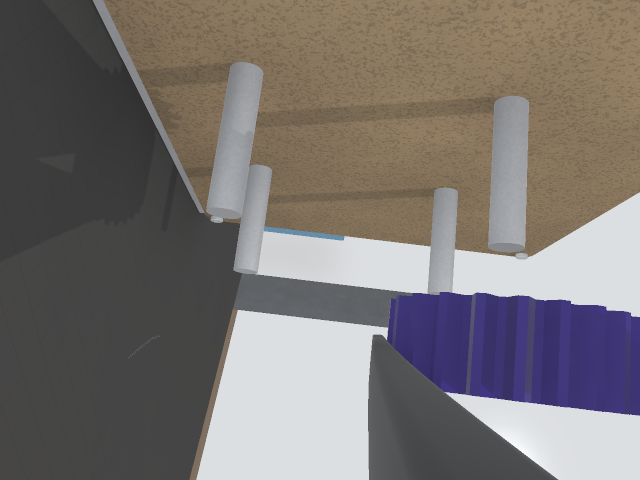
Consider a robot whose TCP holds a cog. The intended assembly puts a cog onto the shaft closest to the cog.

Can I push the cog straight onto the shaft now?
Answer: Not yet. Swing the cog's rear end 3° to the near side, pivoting on its leading end. Move the cog 1.2 mm left and 18.6 mm to the far side. Then guide it straight on.
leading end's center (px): (509, 312)
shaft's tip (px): (506, 247)
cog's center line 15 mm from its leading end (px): (505, 382)
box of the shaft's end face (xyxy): [488, 242, 525, 252]
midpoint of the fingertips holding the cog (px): (491, 357)
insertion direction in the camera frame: [0.11, -0.96, 0.26]
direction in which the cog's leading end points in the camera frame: [0.12, -0.97, 0.21]
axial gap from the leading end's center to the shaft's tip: 19.7 mm
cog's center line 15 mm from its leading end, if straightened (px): (507, 382)
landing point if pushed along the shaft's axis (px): (512, 225)
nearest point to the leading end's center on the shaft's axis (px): (503, 324)
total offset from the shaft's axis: 18.7 mm
